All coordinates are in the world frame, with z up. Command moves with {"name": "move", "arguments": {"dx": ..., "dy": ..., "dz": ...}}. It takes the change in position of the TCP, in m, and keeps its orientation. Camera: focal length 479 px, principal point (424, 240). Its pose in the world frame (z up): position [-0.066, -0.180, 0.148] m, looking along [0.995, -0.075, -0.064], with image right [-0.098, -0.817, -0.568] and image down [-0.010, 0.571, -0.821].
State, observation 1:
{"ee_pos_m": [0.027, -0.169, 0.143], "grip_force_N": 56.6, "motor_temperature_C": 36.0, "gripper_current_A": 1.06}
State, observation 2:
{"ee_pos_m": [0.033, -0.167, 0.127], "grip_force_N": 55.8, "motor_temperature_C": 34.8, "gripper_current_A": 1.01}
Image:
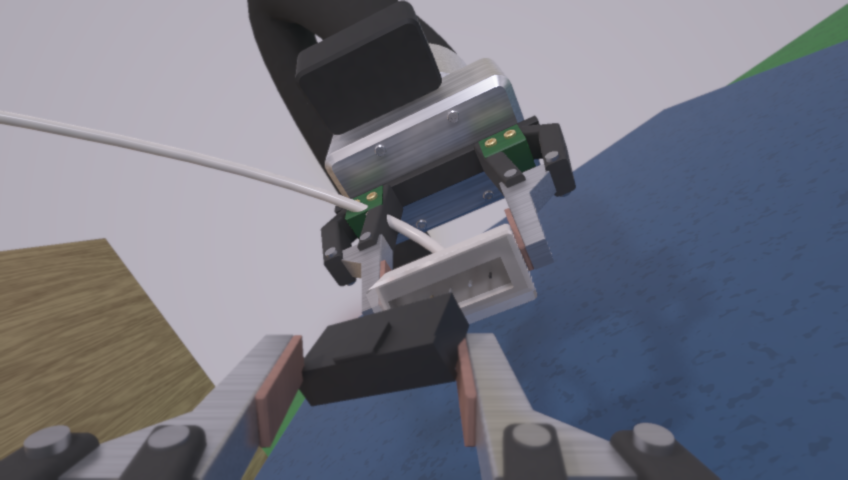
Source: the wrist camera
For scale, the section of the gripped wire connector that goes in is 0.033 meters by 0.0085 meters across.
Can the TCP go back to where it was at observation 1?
{"name": "move", "arguments": {"dx": -0.006, "dy": -0.002, "dz": 0.016}}
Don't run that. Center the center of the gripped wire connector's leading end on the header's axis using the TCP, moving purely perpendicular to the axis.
{"name": "move", "arguments": {"dx": -0.002, "dy": -0.007, "dz": -0.006}}
